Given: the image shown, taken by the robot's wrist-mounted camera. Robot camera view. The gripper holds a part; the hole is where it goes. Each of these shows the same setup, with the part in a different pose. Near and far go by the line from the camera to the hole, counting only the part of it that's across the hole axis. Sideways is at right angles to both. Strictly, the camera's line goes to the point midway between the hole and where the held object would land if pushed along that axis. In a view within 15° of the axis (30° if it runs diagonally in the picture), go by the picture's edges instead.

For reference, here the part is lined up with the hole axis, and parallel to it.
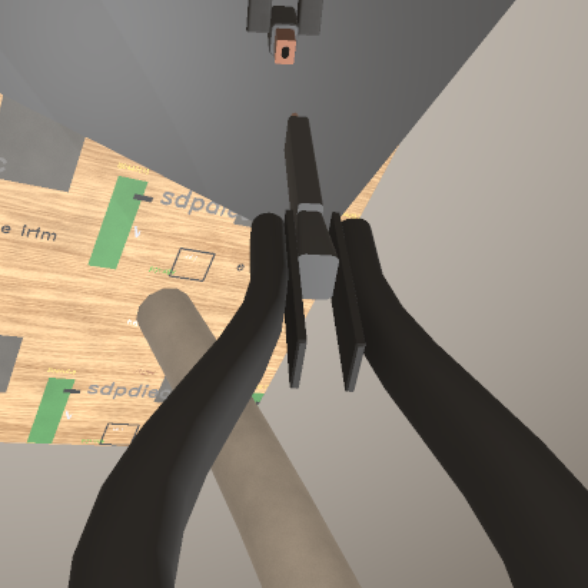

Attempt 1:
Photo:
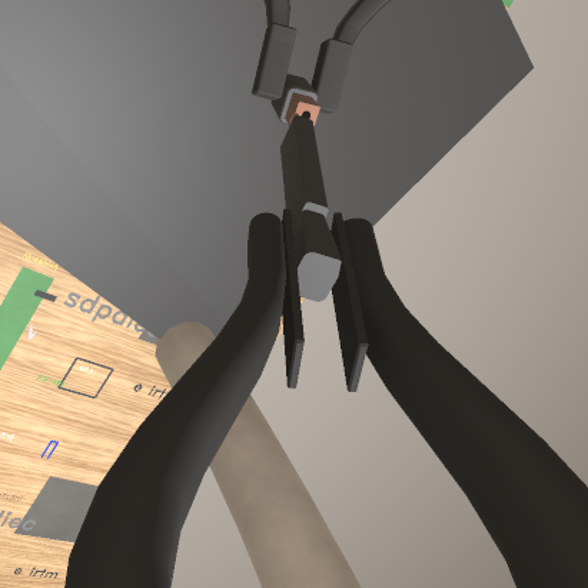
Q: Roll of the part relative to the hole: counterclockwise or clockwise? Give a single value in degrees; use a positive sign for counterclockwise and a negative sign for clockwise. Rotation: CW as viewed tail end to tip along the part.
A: -4
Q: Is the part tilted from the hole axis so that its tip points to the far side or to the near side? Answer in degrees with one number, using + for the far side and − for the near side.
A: -6
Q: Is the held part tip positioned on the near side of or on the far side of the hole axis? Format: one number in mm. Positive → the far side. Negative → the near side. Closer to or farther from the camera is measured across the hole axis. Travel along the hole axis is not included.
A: -1.7
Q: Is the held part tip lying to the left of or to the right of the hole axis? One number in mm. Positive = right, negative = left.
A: -2.4
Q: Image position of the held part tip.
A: (294, 118)
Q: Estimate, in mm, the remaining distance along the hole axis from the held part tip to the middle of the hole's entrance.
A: 0.5 mm

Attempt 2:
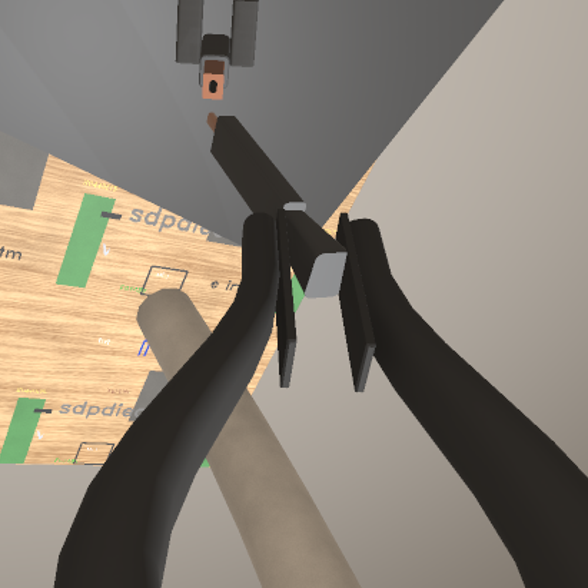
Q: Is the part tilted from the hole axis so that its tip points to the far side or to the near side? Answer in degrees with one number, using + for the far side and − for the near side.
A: 0
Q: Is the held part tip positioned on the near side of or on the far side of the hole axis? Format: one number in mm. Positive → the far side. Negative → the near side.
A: -3.1
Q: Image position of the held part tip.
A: (210, 118)
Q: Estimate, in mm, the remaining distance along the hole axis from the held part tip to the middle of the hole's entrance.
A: 27.5 mm
